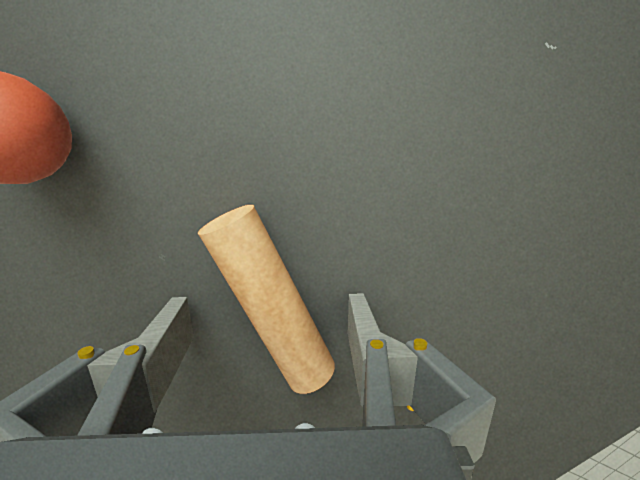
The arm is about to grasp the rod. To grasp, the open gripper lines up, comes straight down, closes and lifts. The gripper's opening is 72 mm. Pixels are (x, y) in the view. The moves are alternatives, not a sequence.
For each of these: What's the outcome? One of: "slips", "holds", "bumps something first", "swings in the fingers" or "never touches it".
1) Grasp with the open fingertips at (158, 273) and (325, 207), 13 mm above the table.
holds
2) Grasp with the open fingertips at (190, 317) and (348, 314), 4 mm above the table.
holds
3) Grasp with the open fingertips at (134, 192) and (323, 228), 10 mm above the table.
slips
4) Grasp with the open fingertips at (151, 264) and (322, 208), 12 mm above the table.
holds
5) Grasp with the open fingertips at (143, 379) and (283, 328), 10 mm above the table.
bumps something first
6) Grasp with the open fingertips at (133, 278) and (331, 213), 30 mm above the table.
never touches it
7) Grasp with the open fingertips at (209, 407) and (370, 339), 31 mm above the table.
never touches it
